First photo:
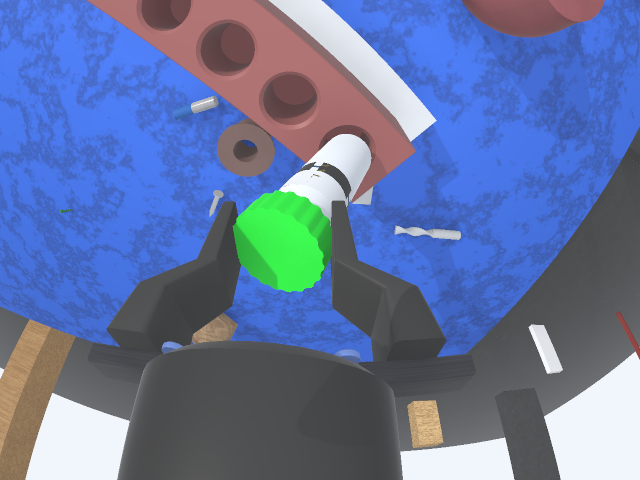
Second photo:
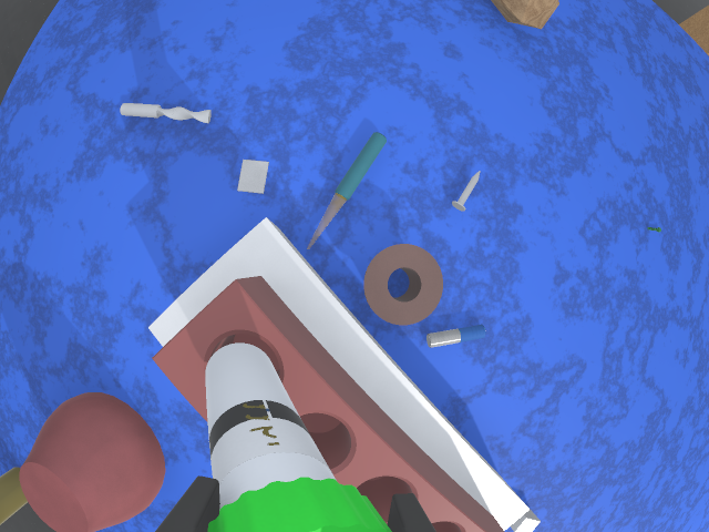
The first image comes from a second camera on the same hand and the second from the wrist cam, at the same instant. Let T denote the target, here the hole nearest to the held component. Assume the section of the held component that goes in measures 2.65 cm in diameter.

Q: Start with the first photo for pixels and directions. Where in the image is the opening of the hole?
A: (347, 151)
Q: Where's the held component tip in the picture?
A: (348, 156)
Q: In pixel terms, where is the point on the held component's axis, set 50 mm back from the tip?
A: (318, 194)
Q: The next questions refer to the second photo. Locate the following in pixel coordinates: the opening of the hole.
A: (242, 370)
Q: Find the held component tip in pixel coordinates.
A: (239, 374)
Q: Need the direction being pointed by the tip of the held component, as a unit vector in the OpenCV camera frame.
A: [-0.39, -0.11, 0.91]
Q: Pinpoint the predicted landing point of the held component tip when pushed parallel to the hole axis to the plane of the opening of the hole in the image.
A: (242, 370)
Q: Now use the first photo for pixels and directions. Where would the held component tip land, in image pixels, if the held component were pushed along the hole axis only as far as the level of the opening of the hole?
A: (347, 151)
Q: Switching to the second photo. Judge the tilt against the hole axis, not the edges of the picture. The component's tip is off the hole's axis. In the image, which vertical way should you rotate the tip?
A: Down
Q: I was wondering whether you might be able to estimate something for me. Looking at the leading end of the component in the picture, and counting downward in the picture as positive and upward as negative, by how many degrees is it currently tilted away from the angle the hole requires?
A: -7°
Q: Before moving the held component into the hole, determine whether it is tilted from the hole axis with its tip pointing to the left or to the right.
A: Left
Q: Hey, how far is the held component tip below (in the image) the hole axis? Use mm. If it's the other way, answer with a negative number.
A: 0.0
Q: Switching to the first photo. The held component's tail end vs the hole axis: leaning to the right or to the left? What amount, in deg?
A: Left, 18°
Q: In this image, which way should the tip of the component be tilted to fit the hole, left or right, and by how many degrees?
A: Left, 18 degrees
